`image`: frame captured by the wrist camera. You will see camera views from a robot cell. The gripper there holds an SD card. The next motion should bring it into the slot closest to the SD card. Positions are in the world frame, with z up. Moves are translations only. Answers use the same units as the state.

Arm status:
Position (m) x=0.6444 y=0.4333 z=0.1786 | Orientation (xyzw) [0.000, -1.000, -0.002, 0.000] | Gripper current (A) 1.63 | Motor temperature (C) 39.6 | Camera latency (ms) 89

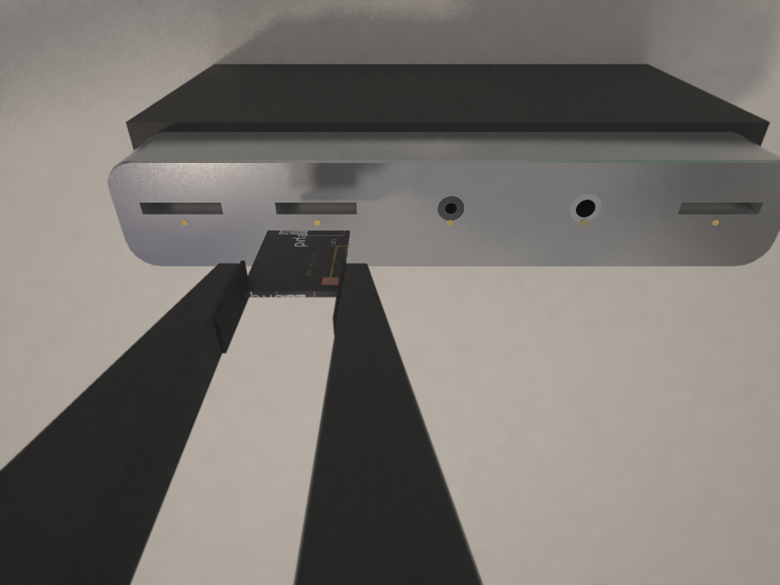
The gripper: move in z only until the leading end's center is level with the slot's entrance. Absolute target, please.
x=0.6444 y=0.4333 z=0.1605
